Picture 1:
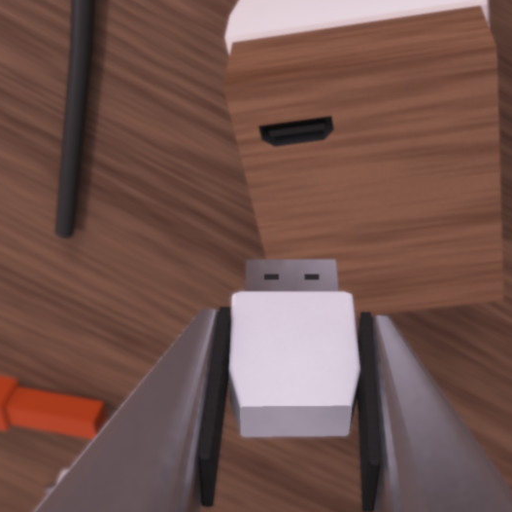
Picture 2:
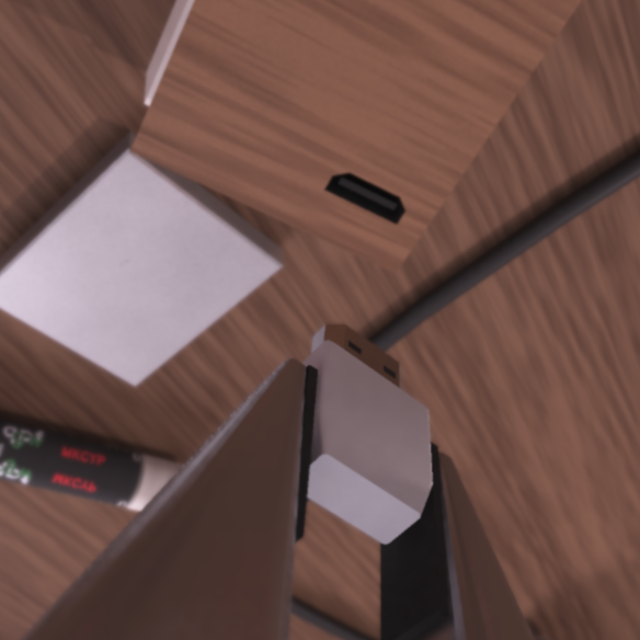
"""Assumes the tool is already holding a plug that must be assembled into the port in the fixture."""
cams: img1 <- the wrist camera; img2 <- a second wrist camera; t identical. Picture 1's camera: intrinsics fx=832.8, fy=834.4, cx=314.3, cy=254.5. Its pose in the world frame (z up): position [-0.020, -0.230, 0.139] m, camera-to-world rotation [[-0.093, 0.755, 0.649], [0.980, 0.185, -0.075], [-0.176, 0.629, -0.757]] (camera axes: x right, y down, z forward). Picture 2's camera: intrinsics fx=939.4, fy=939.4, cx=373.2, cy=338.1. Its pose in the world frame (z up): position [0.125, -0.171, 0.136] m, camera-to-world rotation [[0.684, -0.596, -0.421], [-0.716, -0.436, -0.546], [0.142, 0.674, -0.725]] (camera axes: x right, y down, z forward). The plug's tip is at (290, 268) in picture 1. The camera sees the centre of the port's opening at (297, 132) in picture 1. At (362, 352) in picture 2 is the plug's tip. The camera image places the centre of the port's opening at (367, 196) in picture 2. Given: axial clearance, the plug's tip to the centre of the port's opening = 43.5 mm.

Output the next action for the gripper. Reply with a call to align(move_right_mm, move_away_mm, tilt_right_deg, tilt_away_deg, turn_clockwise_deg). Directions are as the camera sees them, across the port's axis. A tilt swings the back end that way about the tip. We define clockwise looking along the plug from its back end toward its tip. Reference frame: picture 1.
align(0.0, 0.3, -3, -3, -12)
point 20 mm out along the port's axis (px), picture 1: (294, 188)
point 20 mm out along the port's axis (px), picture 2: (366, 258)
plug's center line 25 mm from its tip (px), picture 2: (357, 472)
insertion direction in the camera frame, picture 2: [0.01, -0.62, 0.79]
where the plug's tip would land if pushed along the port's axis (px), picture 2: (366, 197)
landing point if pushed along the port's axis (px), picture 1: (297, 131)
